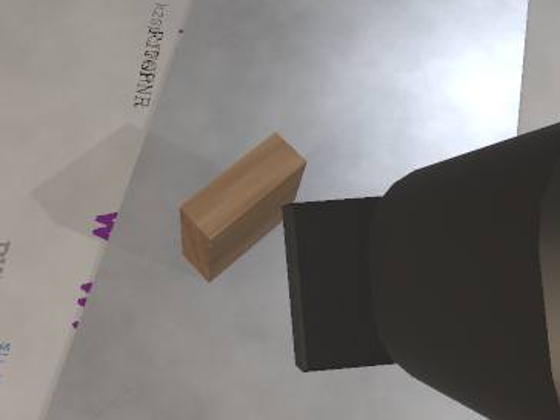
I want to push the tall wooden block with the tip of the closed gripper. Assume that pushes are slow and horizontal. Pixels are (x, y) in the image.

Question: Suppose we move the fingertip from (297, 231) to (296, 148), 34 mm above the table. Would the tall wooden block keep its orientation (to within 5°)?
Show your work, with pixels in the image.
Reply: In the image, it goes mostly up.
The center of mass is at (240, 211).
The push's line passes right of the center of mass.
Pushing up, right of the center of mass, turns it counterclockwise.
Answer: No
